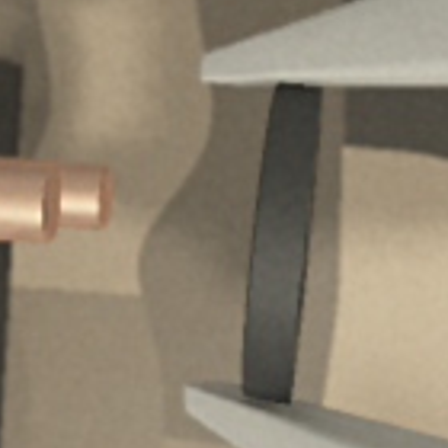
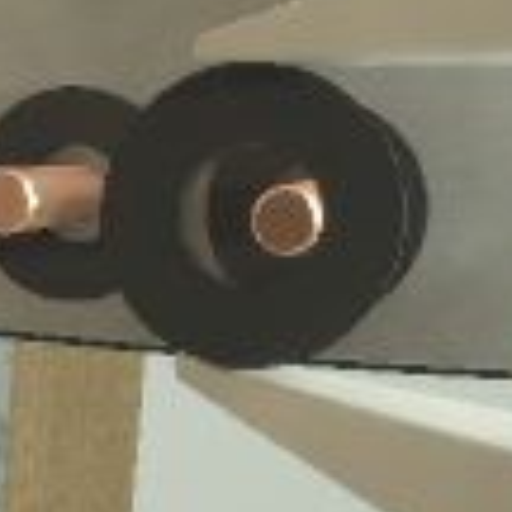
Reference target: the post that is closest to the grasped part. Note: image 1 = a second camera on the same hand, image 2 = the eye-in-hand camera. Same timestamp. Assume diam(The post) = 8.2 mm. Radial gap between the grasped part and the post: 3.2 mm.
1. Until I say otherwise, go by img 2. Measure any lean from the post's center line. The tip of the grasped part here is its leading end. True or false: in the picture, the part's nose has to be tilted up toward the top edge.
True

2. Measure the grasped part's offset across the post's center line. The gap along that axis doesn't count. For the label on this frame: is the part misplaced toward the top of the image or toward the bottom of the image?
Top

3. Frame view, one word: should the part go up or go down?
down
